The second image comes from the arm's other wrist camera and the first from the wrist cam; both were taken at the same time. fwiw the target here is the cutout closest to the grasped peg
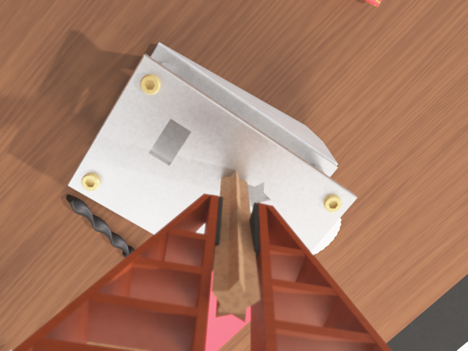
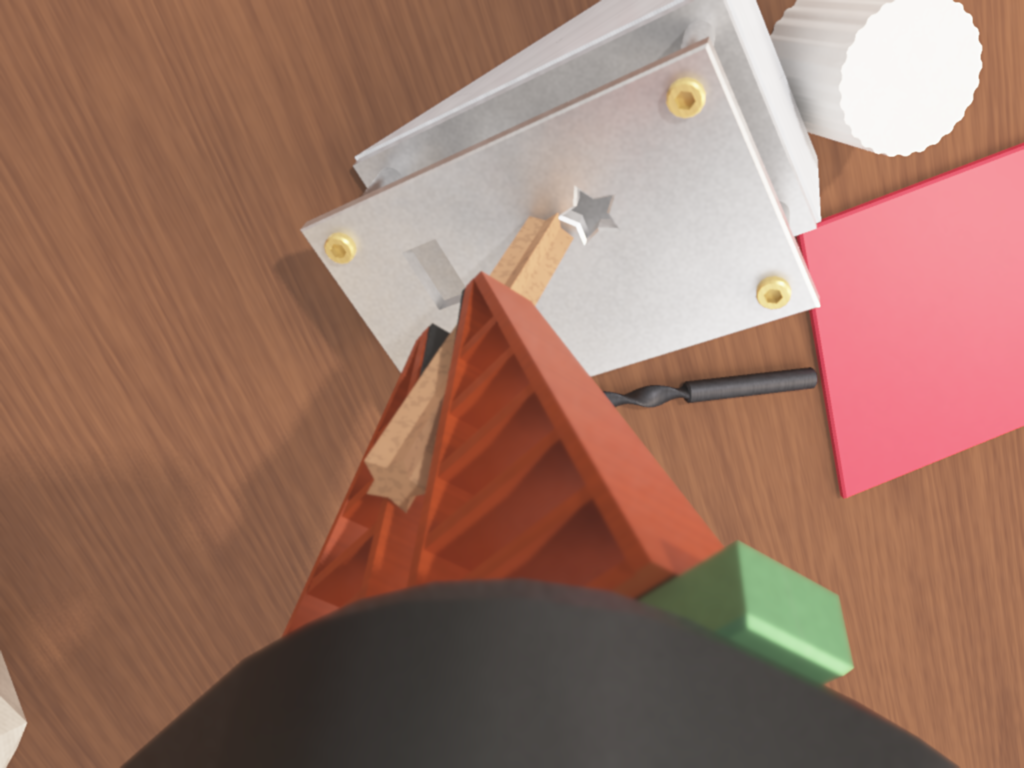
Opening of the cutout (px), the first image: (254, 195)
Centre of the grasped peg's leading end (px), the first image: (233, 183)
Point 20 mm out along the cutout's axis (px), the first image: (258, 227)
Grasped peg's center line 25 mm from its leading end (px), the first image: (233, 214)
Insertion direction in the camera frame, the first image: [-0.01, -0.37, 0.93]
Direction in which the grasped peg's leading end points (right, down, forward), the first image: [0.00, -0.28, 0.96]
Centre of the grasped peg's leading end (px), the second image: (548, 233)
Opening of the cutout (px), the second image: (590, 215)
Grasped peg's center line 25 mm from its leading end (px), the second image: (500, 312)
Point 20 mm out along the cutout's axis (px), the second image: (567, 281)
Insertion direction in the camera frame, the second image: [0.22, -0.60, 0.77]
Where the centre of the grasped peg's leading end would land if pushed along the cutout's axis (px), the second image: (549, 231)
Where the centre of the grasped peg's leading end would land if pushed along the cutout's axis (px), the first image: (233, 182)

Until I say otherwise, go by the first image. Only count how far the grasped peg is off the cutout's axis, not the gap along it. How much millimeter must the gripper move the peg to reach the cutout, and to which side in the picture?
6 mm to the right

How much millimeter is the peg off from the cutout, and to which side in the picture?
6 mm to the left

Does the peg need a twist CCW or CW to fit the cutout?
It needs a 23° twist CW.

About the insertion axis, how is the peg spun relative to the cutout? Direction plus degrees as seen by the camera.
CCW 23°

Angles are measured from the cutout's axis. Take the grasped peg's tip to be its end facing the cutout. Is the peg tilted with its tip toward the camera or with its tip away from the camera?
It's tilted 5° with its tip away from the camera.

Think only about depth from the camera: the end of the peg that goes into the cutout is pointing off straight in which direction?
Away from the camera

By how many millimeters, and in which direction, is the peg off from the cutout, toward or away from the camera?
5 mm toward the camera

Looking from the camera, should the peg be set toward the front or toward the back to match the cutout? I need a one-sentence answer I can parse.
It should be set toward the back.

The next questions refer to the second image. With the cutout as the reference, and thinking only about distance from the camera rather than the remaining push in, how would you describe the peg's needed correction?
Closer to the camera

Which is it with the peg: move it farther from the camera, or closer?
Move it closer to the camera, 5 mm.
